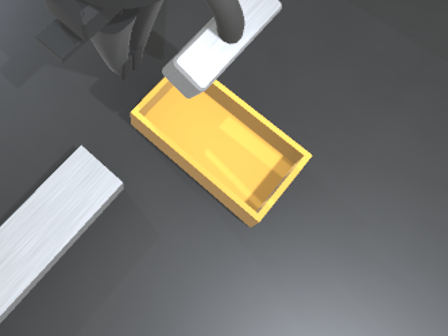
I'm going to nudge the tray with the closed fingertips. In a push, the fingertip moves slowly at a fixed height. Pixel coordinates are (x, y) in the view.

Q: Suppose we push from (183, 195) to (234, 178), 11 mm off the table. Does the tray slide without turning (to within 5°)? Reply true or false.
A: false
